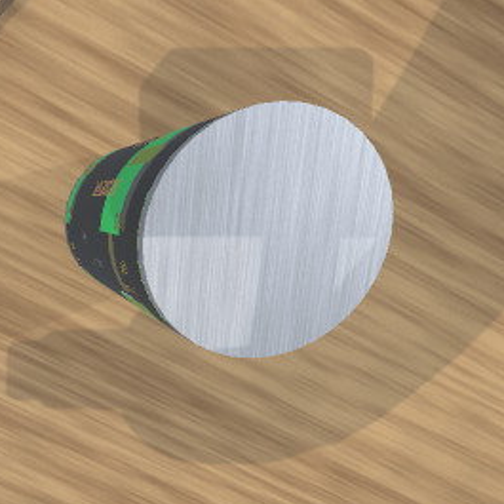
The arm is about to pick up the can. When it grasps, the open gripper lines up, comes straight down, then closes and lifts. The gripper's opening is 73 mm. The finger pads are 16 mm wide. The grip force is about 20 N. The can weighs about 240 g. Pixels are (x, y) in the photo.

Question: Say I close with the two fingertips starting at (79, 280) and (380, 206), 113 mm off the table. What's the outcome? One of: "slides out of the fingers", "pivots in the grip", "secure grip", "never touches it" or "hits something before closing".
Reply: secure grip
